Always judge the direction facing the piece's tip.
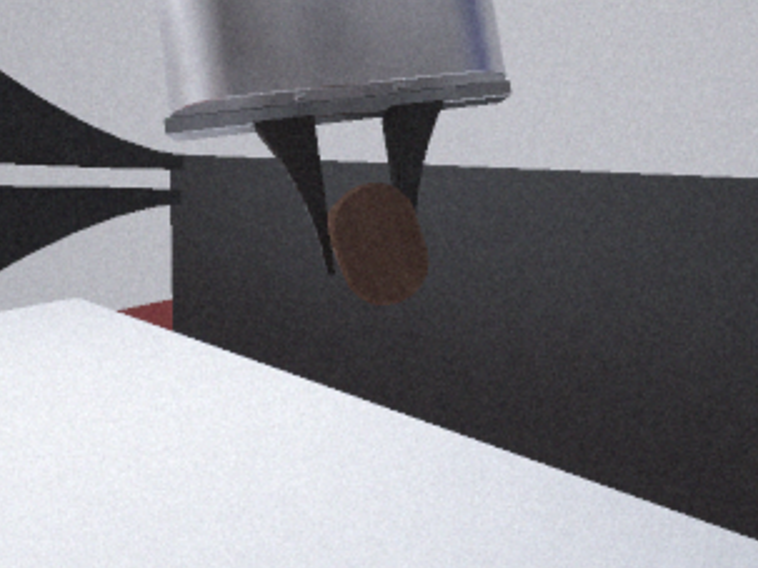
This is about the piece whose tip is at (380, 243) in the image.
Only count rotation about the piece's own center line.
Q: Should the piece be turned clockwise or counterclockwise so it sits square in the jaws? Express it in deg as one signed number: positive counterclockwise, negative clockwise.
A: -10
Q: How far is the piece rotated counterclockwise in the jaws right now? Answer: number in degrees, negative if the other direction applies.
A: +10
